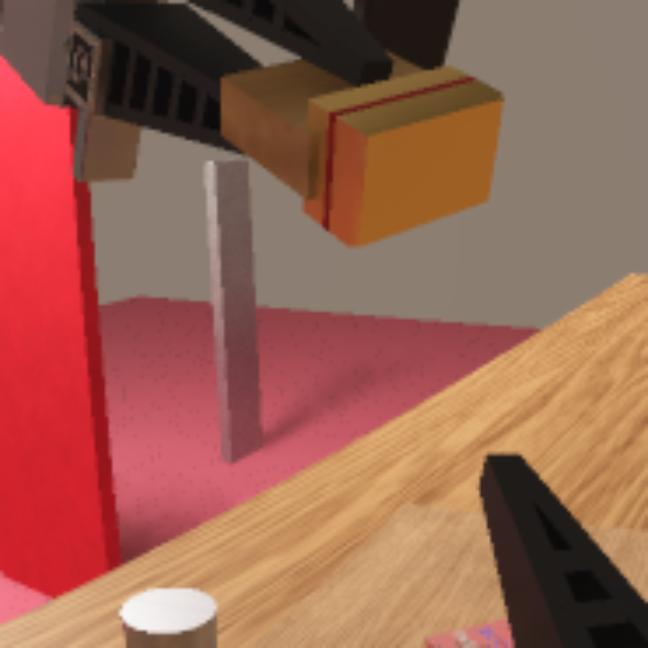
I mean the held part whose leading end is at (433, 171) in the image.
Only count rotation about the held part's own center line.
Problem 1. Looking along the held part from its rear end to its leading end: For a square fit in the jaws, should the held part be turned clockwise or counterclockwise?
Counterclockwise
